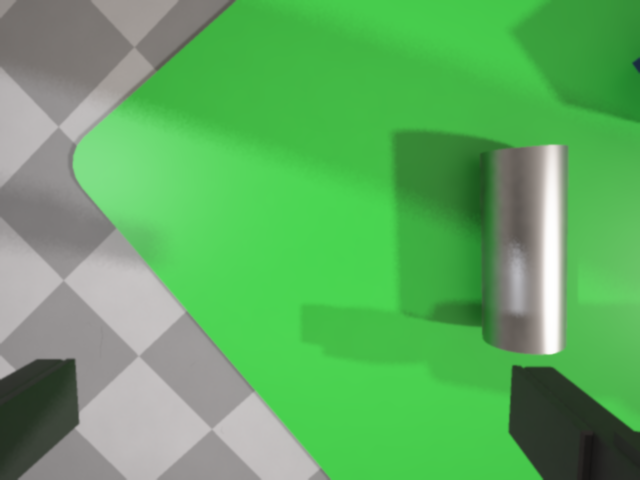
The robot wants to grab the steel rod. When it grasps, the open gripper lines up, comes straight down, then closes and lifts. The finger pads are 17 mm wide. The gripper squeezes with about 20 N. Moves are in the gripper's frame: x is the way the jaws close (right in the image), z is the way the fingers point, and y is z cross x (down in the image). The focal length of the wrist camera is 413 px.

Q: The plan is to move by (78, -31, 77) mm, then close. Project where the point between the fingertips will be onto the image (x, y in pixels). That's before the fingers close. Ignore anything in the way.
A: (498, 236)

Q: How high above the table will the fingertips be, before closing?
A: 7 mm

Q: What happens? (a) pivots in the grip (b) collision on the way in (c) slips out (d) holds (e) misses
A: d
